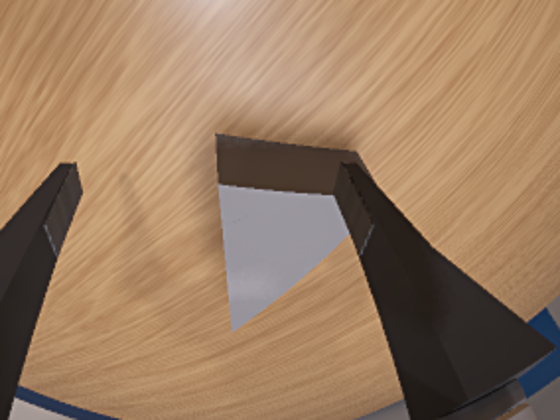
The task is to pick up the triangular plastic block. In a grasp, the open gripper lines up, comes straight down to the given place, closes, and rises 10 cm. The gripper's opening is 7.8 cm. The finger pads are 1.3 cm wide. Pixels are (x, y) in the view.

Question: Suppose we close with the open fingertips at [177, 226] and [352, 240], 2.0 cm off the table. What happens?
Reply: It's held firmly, and lifts cleanly.
